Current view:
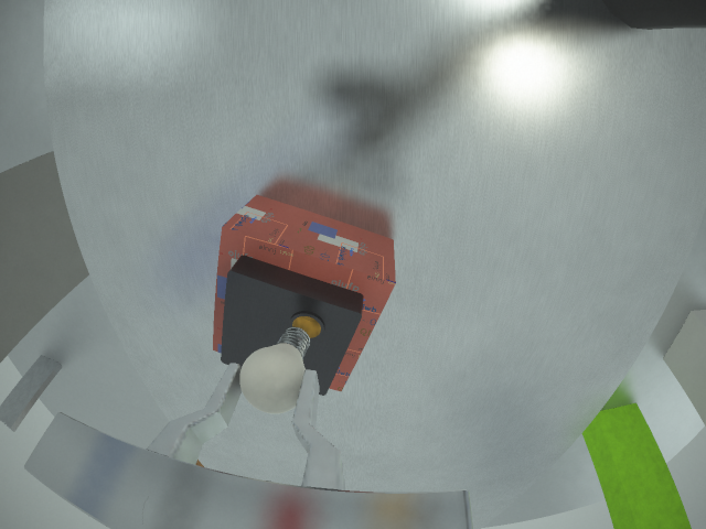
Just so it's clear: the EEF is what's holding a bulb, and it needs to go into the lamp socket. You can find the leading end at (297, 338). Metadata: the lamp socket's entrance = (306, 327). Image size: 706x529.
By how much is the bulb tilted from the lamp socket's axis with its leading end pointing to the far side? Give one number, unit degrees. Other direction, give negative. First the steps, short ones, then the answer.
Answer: Leading end at (297, 338)
30 mm back along its center line: (274, 378)
If it were straight, that would be at (282, 385)
The difference has a component of 3.5 px to the near side
At about 1.37 px/mm, that's 3.5 / 1.37 = 2.6 mm
Its tail end leans asin(2.6 / 30) = 5° that way, so its leading end points to the far side
Answer: +5
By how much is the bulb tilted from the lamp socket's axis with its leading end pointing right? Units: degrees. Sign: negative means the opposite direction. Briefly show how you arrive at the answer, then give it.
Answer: Leading end at (297, 338)
30 mm back along its center line: (274, 378)
If it were straight, that would be at (282, 385)
The difference has a component of 9.4 px left
At about 2.4 px/mm, that's 9.4 / 2.4 = 3.9 mm
Its tail end leans asin(3.9 / 30) = 7° that way, so its leading end points right
Answer: +7
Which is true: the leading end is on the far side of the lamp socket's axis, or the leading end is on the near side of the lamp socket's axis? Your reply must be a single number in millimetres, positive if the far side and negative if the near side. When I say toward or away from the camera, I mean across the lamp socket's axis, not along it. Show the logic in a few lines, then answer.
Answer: Leading end at (297, 338), lamp socket at (306, 327)
Gap along the axis ≈ 12.3 mm
Pushed straight in, it lands at (302, 321)
Its miss has a component of 4.1 px to the near side
Scale that way ≈ 1.4 px/mm
Offset = 4.1 / 1.4 = 2.9 mm
Answer: -2.9
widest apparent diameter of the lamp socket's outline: 29 px
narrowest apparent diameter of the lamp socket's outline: 21 px
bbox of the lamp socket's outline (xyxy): [292, 316, 320, 338]
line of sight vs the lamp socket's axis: 43 deg
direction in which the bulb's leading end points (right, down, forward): [0.17, -0.38, 0.91]
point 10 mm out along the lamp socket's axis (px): (302, 340)
